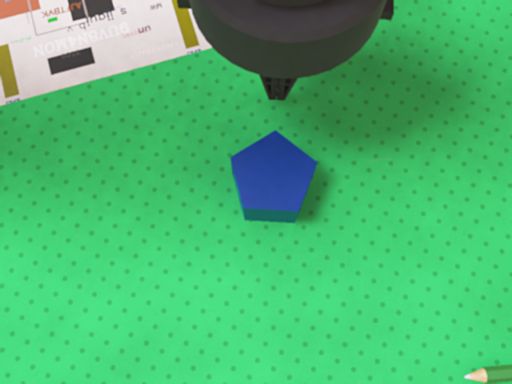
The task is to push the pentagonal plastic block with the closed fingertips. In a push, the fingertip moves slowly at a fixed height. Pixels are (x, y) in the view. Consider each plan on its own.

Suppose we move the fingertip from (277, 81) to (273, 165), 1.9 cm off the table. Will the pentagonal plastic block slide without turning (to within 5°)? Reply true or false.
true

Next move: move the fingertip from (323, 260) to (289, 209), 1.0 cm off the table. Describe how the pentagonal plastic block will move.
It slides along with almost no turn.

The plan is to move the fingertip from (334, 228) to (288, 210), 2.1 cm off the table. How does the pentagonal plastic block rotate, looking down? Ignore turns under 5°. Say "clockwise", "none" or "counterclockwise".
clockwise

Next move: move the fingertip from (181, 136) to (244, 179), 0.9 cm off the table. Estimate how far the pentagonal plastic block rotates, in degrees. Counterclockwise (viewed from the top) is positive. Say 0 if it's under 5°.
12

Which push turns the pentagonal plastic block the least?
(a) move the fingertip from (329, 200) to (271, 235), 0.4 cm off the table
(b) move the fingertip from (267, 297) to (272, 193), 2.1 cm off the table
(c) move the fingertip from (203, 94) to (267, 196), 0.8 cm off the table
(b)

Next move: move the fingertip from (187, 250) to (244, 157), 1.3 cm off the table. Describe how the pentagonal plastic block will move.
It slides, and turns clockwise by about 35° (seen from above).

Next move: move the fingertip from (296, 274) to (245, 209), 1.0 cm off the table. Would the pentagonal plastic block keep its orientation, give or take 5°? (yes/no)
no

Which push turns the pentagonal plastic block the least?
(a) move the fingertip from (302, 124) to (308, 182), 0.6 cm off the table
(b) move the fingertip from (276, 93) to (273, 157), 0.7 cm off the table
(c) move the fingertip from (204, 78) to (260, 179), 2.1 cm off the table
(b)

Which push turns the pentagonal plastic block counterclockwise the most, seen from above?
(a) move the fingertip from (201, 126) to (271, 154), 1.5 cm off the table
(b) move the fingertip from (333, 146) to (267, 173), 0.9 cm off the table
(b)
